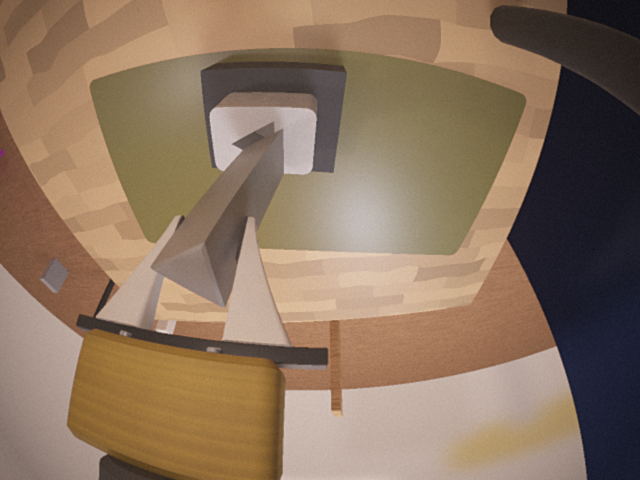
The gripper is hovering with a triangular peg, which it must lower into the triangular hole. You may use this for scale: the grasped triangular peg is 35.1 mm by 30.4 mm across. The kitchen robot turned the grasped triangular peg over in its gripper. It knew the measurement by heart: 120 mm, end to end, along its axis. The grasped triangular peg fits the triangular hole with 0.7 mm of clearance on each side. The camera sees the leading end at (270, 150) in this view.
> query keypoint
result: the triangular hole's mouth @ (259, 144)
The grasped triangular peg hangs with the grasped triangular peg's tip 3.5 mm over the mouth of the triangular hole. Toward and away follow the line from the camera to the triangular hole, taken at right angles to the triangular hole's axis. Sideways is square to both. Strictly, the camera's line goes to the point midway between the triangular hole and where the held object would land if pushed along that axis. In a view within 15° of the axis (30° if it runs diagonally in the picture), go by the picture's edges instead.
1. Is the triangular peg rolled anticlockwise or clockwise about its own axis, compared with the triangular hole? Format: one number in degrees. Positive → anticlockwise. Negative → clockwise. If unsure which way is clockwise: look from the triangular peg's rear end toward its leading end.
2
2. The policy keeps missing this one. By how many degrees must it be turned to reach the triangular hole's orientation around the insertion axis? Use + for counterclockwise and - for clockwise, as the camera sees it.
-2°
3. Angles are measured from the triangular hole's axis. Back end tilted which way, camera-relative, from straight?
Toward the camera.
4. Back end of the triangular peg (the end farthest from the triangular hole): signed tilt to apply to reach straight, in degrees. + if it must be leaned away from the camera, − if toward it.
3°
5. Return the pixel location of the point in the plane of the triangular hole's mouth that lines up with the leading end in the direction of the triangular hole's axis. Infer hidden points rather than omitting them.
(270, 148)
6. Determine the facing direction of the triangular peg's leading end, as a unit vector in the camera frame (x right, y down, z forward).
[0.10, -0.64, 0.76]
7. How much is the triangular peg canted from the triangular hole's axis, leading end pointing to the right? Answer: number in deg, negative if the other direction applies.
8
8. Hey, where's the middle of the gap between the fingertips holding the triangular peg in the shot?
(214, 218)
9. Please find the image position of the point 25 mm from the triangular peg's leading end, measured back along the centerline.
(260, 164)
